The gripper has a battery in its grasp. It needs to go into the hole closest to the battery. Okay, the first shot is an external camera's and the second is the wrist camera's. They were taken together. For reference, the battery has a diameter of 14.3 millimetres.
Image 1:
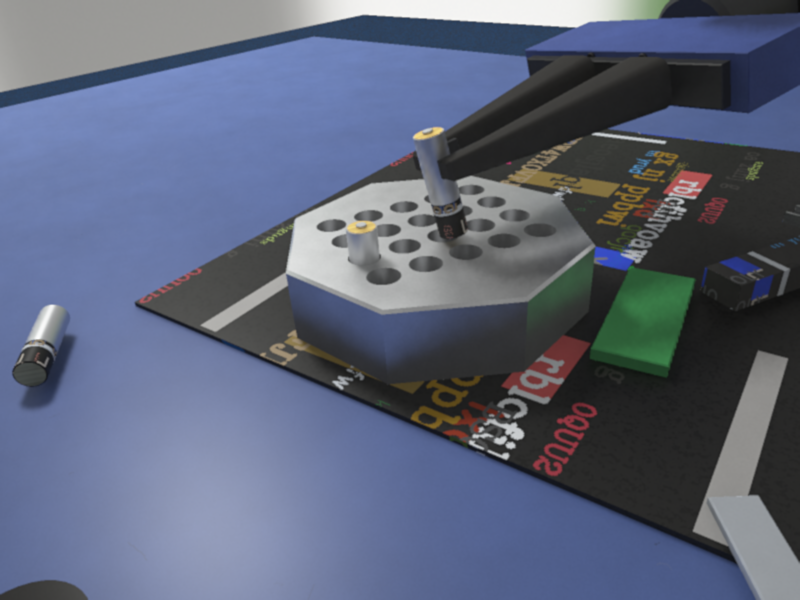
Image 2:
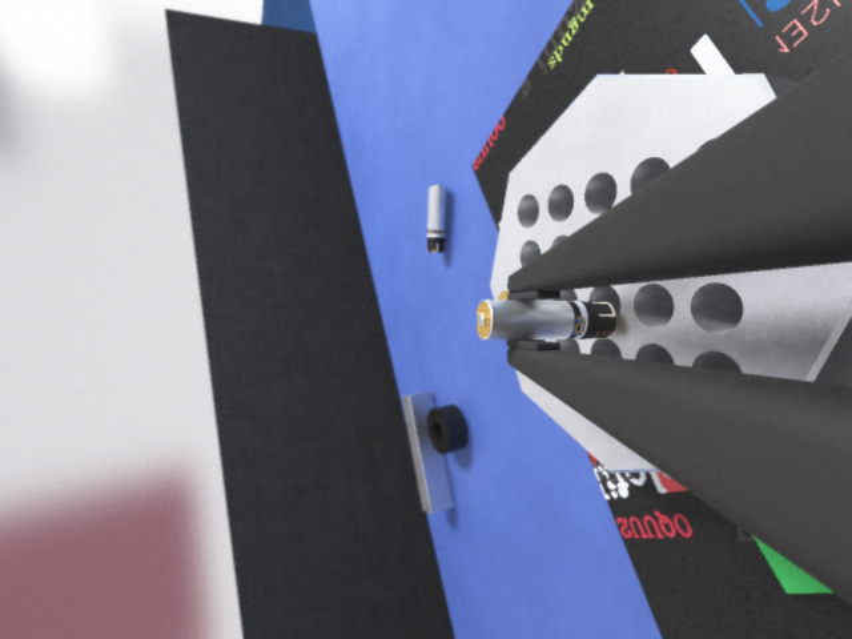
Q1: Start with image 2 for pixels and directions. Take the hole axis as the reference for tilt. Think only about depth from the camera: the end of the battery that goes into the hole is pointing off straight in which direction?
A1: Toward the camera
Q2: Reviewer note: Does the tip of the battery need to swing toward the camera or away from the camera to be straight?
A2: The tip needs to swing 10° away from the camera.
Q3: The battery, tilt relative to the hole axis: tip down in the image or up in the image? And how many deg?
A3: down, 8°
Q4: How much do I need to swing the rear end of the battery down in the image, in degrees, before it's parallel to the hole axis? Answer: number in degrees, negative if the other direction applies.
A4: +8
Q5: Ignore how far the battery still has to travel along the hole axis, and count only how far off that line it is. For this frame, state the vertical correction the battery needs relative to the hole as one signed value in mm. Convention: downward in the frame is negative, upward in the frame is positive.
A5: +6.2 mm
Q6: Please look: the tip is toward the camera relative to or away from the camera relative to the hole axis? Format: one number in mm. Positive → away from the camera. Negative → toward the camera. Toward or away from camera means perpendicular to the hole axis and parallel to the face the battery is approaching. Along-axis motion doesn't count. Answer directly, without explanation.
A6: -1.8
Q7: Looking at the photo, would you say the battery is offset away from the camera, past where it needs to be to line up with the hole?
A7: No
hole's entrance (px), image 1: [443, 235]
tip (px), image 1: [453, 232]
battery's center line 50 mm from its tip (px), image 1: [428, 133]
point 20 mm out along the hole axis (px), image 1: [442, 197]
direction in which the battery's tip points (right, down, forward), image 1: [0.27, 0.83, 0.49]
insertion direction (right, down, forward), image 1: [0.06, 0.85, 0.52]
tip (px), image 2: [604, 320]
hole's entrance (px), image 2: [604, 304]
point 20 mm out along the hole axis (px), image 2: [565, 309]
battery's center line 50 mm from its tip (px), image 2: [483, 320]
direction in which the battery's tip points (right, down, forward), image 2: [0.96, 0.00, 0.27]
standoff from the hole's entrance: 3.1 mm
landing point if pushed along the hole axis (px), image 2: [610, 319]
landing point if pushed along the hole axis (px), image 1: [454, 238]
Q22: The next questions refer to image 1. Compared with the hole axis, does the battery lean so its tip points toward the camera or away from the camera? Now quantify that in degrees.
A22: 0°
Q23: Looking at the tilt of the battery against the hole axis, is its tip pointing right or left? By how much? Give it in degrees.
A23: right, 12°
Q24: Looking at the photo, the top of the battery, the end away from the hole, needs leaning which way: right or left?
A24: right
